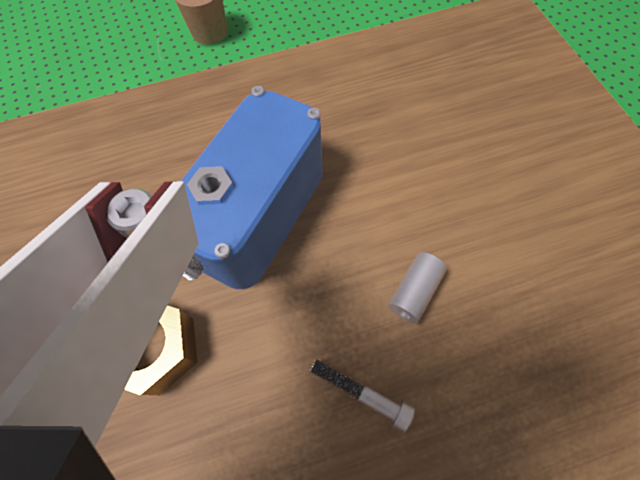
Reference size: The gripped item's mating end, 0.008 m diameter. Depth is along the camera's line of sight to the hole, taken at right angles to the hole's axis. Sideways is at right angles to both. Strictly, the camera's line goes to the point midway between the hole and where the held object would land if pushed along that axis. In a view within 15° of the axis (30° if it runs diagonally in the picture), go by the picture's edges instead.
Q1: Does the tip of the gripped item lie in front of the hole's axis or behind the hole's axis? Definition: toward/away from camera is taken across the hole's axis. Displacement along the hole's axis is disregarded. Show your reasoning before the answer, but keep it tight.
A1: Tip at (193, 270), hole at (209, 183)
Gap along the axis ≈ 9.6 mm
Pushed straight in, it lands at (201, 278)
Its miss has a component of 74.9 px toward the viewer
Scale that way ≈ 2.08 px/mm
Offset = 74.9 / 2.08 = 36.0 mm
Answer: in front
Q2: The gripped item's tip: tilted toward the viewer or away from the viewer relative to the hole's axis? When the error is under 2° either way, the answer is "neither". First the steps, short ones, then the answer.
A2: Tip at (193, 270)
30 mm back along its center line: (160, 237)
If it were straight, that would be at (160, 237)
The difference has a component of 0.0 px away from the viewer
At about 2.84 px/mm, that's 0.0 / 2.84 = 0.0 mm
Its rear end leans asin(0.0 / 30) = 0° that way
Answer: neither
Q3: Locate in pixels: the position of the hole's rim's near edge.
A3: (214, 189)
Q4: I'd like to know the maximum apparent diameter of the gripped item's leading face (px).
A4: 21
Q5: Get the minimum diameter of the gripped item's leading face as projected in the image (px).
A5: 18
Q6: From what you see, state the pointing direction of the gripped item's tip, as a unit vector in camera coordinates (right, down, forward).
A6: [0.03, 0.40, 0.92]
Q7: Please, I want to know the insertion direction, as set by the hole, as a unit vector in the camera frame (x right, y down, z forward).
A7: [0.03, 0.40, 0.92]
